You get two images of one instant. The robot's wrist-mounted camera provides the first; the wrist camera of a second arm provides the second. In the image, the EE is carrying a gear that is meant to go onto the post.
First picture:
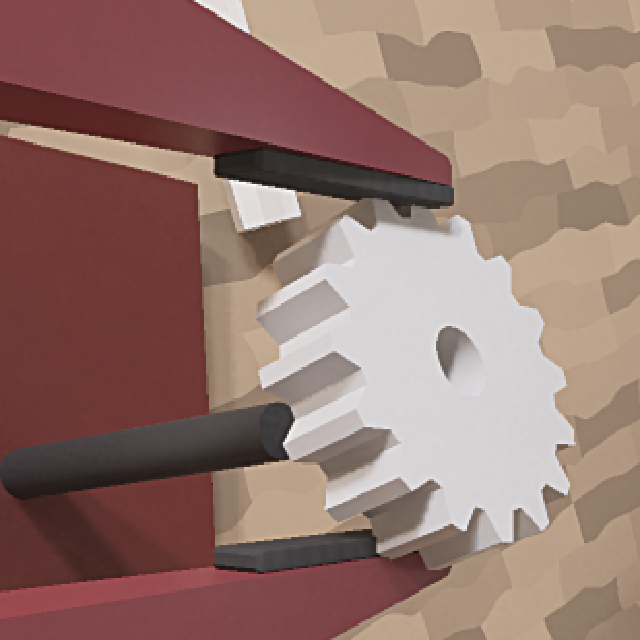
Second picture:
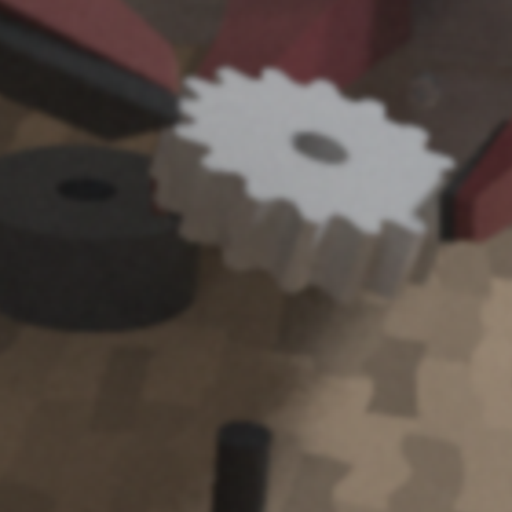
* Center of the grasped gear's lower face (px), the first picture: [392, 394]
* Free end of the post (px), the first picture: [281, 431]
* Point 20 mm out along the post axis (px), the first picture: [421, 408]
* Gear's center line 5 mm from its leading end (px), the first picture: [430, 376]
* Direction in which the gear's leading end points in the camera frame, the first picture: [-0.76, 0.35, 0.54]
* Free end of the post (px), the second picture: [244, 433]
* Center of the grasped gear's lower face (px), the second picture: [295, 216]
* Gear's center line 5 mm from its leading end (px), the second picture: [309, 177]
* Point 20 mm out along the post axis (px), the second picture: [258, 275]
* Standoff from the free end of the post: 23.8 mm
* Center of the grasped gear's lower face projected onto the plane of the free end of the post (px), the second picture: [278, 403]
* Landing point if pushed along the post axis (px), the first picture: [220, 425]
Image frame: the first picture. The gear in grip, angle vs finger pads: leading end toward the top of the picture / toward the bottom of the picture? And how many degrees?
21° down
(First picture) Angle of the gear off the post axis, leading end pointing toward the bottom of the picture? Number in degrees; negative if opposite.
13
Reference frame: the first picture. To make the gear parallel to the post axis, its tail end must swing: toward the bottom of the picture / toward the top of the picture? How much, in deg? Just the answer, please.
13° down
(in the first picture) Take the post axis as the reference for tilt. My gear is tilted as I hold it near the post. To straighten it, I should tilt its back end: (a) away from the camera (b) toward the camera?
b
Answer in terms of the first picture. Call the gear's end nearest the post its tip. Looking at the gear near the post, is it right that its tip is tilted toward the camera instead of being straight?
Yes
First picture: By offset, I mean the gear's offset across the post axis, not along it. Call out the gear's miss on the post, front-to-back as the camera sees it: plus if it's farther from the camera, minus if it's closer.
-8.9 mm
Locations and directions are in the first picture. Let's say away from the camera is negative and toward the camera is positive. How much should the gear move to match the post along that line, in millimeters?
-8.9 mm
